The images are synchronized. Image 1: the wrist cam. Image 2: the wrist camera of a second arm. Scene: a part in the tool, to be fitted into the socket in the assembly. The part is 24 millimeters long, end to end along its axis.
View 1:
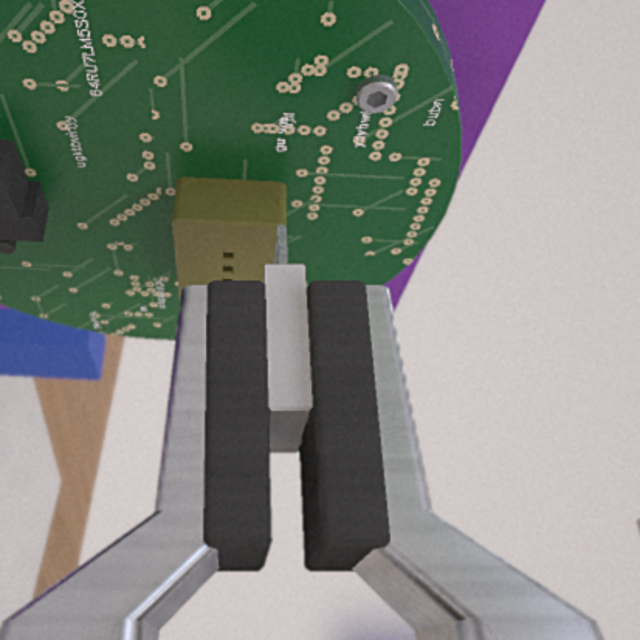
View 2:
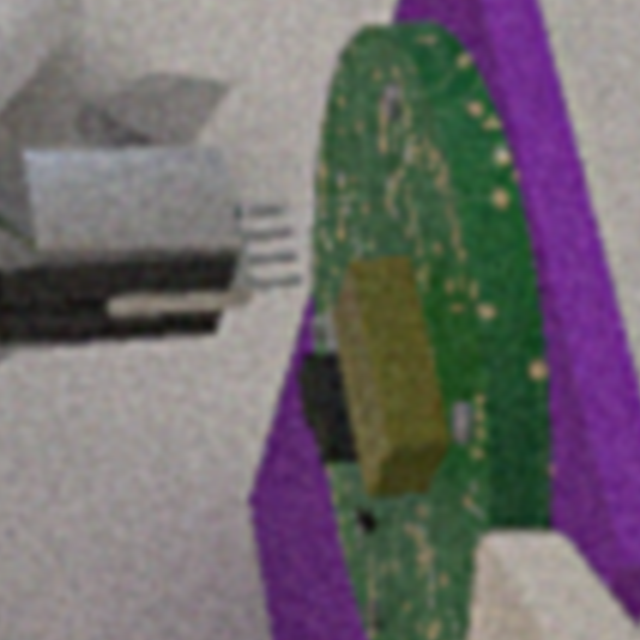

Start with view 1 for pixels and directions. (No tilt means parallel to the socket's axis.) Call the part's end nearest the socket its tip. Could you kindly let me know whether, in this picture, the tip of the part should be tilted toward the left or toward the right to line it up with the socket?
The tip should be tilted toward the right.
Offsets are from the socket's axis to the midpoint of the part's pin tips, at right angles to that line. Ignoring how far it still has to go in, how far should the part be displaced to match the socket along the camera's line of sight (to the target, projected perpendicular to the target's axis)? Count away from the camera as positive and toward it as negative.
+15.7 mm
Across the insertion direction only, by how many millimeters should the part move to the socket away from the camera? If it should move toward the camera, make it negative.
+15.7 mm
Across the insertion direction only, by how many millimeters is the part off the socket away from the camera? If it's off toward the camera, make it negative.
-15.7 mm
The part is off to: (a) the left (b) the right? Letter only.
b
